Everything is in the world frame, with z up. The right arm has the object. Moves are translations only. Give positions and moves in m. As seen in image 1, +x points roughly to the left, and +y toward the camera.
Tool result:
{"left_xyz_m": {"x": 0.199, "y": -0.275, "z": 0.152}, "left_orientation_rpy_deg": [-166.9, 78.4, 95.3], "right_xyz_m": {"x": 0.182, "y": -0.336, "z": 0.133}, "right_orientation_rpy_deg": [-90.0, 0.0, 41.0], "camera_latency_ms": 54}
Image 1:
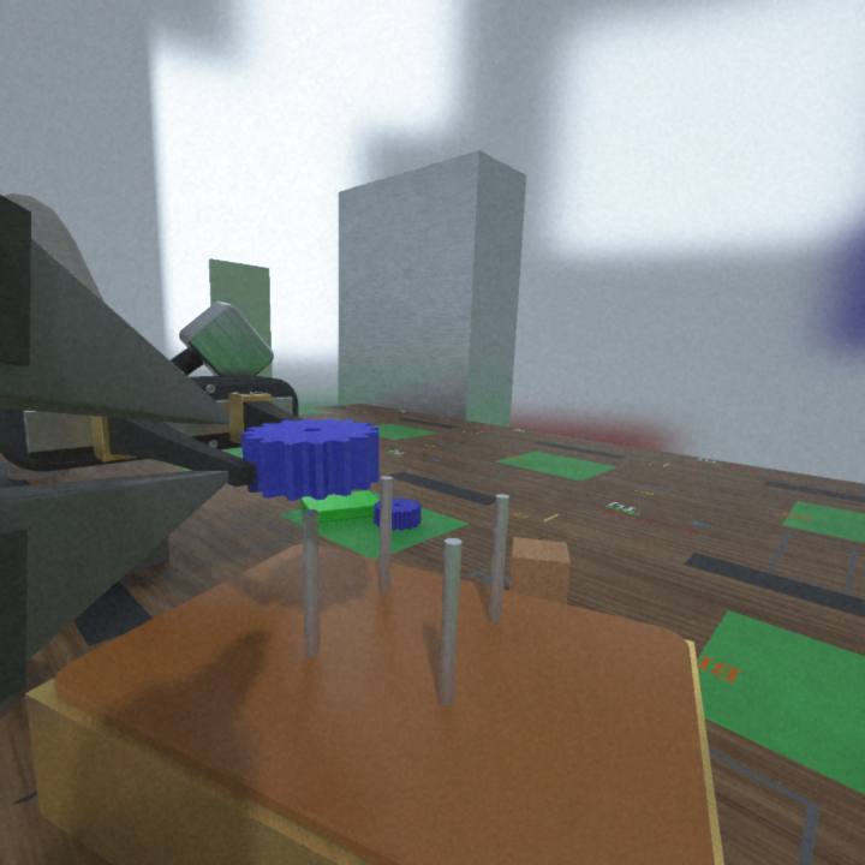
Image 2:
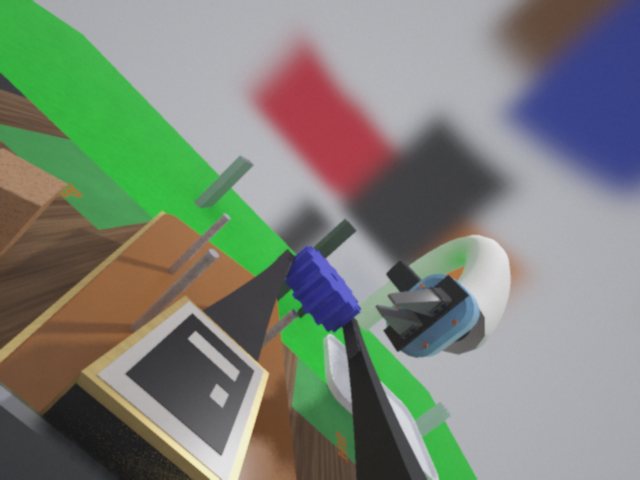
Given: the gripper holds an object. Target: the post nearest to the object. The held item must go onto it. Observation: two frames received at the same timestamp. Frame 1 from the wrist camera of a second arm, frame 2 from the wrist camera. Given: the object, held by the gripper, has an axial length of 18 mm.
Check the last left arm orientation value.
[-166.9, 78.4, 95.3]
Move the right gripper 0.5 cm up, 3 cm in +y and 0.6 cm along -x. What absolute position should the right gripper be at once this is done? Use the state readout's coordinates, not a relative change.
{"x": 0.176, "y": -0.306, "z": 0.138}
